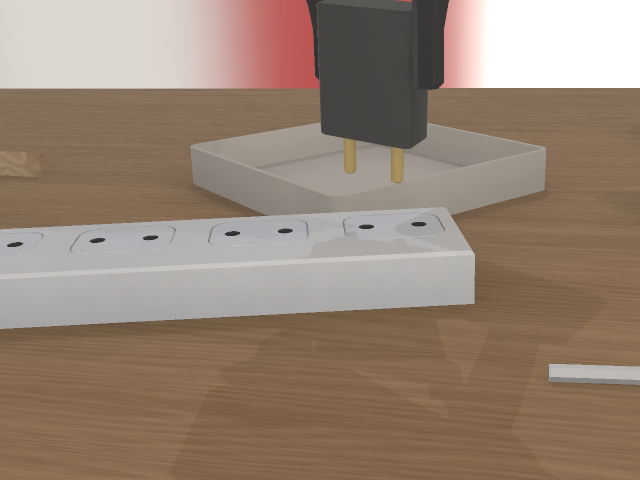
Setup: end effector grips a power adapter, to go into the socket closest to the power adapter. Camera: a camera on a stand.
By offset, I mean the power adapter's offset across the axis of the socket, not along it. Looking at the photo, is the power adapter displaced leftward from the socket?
Yes
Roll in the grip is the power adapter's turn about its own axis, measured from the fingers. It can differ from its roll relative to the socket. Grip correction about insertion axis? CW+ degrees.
+17°
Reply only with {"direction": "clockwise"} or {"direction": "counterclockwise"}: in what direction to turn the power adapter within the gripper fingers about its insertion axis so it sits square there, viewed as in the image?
{"direction": "clockwise"}
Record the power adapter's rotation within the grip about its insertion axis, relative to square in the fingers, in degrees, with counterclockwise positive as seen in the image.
+17°
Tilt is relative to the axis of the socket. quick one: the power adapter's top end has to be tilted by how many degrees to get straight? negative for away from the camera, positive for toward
-8°
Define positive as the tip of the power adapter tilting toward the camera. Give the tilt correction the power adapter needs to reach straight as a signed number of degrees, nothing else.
8
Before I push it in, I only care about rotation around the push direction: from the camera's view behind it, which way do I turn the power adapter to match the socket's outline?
Counterclockwise
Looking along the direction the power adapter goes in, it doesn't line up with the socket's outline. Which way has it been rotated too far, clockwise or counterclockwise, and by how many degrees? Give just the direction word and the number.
clockwise 35
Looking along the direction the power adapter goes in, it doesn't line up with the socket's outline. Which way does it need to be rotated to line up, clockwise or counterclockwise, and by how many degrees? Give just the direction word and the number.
counterclockwise 35
